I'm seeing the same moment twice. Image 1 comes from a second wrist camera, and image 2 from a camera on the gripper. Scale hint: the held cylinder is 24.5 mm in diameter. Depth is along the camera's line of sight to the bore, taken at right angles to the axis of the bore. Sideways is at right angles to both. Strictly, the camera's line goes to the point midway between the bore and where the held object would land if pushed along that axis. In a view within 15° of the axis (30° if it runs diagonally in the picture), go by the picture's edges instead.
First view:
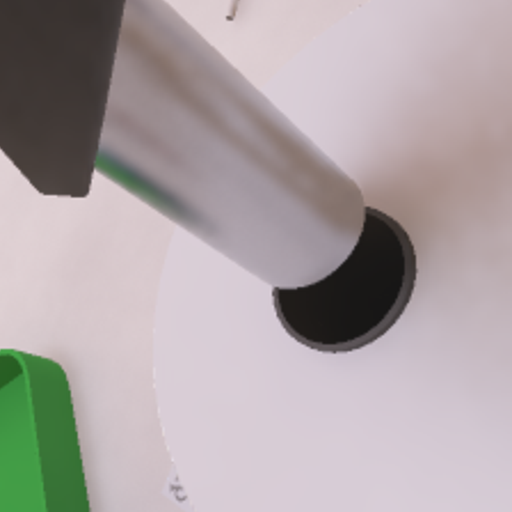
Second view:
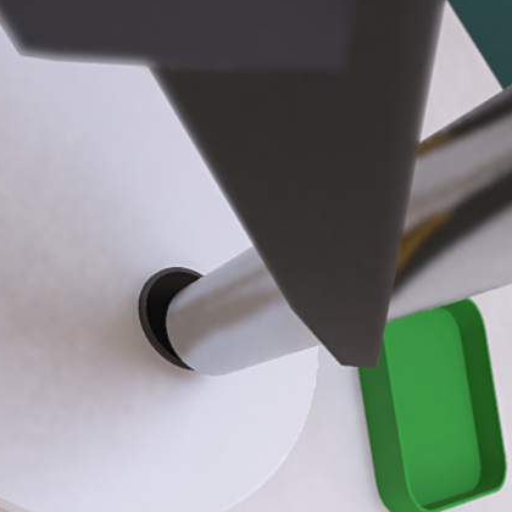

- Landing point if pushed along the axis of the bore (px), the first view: (333, 245)
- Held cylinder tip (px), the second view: (211, 330)
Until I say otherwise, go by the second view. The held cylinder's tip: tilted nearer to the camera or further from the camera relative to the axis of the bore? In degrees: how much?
Further, 6°
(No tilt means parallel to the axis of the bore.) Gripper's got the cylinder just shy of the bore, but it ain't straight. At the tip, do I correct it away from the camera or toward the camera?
Toward
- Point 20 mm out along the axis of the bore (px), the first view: (276, 246)
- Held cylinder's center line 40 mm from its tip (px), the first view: (169, 123)
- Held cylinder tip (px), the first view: (301, 227)
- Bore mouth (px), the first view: (336, 277)
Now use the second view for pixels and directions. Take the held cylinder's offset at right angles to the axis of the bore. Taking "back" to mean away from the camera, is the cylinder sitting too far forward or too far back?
too far forward
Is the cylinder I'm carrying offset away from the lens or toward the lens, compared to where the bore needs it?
It's offset toward the lens.
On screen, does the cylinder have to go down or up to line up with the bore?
Up
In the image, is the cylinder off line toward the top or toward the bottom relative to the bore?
Toward the bottom
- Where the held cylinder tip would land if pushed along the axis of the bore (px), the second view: (189, 340)
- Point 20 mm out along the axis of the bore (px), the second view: (232, 296)
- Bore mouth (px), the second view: (191, 318)
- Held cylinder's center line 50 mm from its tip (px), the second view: (332, 275)
